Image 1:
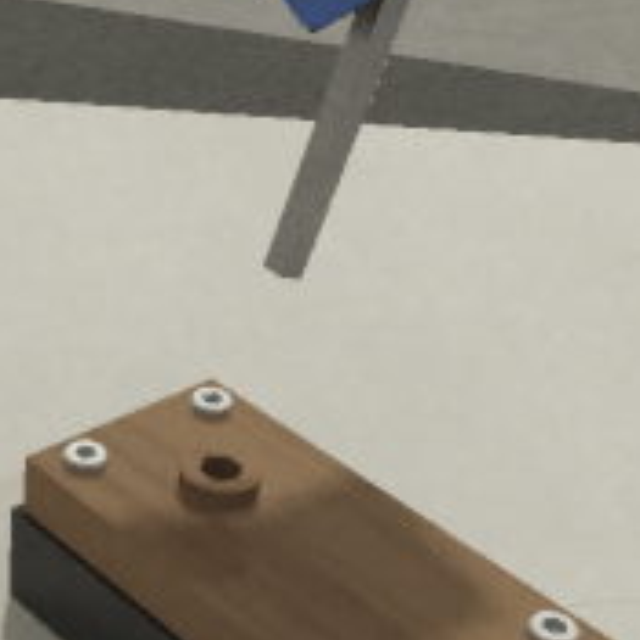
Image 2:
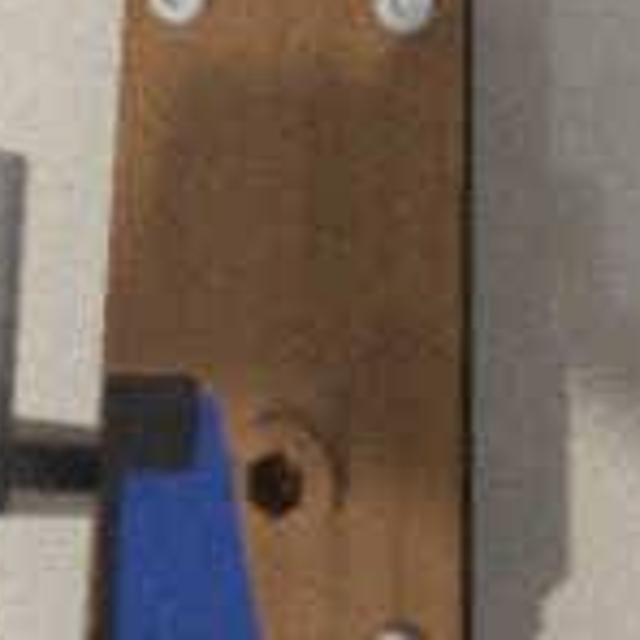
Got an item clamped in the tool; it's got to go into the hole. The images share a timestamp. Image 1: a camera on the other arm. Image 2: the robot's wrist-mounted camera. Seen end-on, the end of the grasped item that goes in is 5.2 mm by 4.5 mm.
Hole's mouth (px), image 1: (221, 467)
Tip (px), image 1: (283, 270)
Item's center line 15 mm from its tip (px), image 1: (332, 139)
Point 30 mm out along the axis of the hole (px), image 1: (257, 244)
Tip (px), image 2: (213, 479)
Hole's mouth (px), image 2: (275, 484)
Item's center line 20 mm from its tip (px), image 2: (123, 473)
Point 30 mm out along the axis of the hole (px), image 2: (235, 522)
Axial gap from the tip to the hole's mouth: 27.4 mm
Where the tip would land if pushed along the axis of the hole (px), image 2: (253, 451)
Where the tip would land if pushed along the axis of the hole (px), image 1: (247, 471)
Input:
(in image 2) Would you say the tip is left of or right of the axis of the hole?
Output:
Left
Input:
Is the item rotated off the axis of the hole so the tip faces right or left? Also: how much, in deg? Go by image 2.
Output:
10 degrees right
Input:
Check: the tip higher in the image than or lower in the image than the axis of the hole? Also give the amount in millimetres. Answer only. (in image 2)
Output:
2.6 mm higher
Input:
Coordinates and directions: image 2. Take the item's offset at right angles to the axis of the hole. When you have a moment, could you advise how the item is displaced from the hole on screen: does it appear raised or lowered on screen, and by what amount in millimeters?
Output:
Raised, 2.6 mm
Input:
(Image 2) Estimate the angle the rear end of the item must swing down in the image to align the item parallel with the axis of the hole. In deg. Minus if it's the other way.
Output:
5
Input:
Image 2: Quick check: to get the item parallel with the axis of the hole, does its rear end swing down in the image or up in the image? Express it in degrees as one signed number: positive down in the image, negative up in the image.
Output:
5
